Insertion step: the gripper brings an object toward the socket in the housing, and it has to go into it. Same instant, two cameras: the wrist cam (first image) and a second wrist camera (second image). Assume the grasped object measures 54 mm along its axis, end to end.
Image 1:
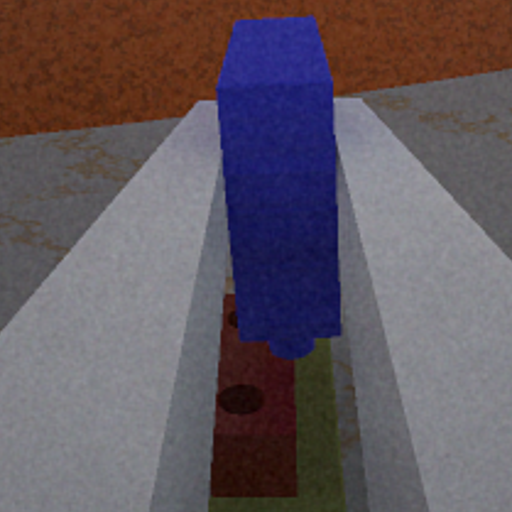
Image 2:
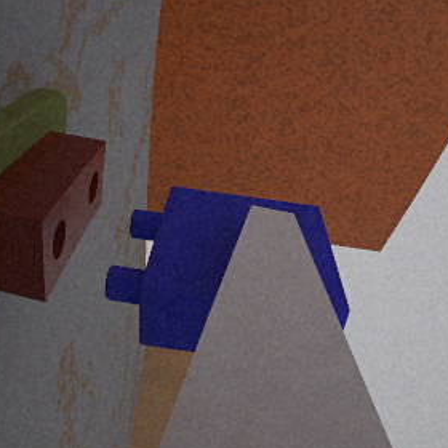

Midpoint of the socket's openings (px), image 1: (244, 355)
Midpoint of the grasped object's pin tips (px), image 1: (290, 306)
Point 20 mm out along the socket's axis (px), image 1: (240, 275)
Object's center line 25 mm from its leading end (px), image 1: (283, 196)
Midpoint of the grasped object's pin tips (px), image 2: (121, 249)
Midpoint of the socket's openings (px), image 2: (77, 210)
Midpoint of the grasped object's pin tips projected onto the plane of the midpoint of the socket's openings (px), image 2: (78, 241)
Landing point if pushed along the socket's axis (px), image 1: (291, 352)
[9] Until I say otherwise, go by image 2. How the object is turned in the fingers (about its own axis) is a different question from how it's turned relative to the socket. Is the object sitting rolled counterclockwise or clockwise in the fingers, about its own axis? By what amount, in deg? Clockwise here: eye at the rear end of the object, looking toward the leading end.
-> 0.0°
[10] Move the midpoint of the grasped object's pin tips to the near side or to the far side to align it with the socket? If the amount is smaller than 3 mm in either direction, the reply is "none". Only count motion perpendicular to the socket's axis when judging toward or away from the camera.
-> Near side
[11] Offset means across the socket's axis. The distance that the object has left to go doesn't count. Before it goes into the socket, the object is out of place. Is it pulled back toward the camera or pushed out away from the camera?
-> Pushed out
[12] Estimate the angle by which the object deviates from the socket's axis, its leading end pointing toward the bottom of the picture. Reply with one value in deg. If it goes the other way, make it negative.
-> 2.0
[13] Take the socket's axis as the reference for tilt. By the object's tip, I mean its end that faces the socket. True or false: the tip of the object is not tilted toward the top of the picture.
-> True
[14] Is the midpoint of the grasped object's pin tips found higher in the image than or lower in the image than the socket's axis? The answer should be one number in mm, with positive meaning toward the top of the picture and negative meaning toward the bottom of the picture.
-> -8
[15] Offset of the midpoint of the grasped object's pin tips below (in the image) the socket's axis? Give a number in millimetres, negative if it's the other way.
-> 8
